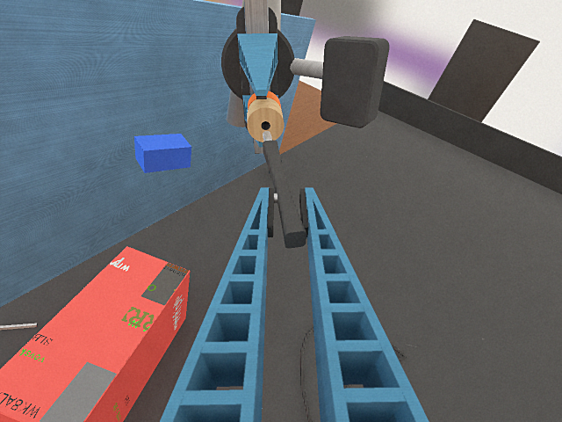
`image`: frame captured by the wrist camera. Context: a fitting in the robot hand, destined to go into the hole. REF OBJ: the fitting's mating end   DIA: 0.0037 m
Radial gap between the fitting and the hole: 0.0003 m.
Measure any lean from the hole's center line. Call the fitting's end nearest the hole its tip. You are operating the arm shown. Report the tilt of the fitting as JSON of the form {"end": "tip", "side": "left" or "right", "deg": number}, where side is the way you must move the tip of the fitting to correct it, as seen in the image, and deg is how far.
{"end": "tip", "side": "right", "deg": 5}
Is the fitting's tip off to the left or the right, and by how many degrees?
The left, 5°
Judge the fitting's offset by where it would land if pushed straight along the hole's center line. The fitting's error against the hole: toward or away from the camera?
Toward
